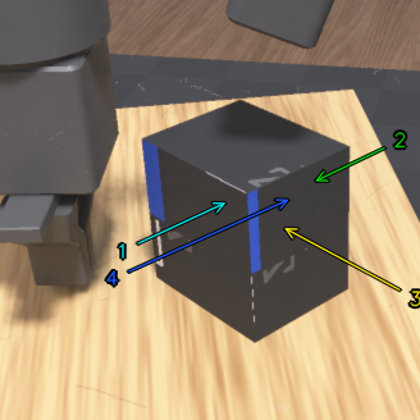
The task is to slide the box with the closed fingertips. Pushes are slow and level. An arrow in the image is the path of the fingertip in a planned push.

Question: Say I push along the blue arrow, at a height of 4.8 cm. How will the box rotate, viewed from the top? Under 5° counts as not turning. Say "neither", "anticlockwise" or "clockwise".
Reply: anticlockwise
